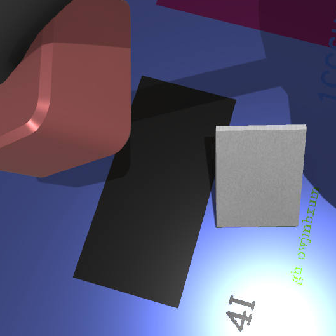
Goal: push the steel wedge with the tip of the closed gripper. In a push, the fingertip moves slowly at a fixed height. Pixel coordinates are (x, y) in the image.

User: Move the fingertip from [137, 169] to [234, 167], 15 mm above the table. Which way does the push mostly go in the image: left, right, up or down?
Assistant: right

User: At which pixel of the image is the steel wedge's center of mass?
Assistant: [256, 169]

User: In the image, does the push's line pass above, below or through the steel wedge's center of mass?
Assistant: Through it

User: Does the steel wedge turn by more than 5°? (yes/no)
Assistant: no
